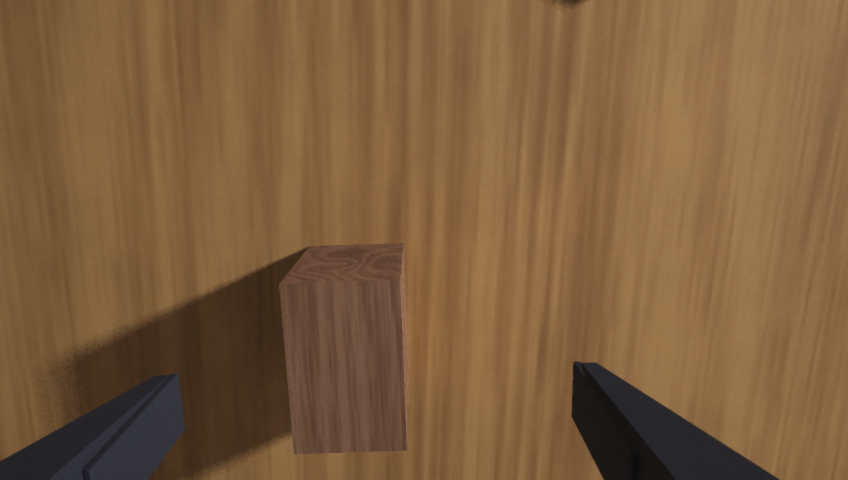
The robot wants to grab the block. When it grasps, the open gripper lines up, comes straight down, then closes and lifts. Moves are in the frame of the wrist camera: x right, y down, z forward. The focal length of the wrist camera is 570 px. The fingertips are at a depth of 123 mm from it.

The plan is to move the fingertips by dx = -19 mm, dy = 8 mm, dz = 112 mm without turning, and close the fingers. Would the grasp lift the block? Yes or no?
Yes
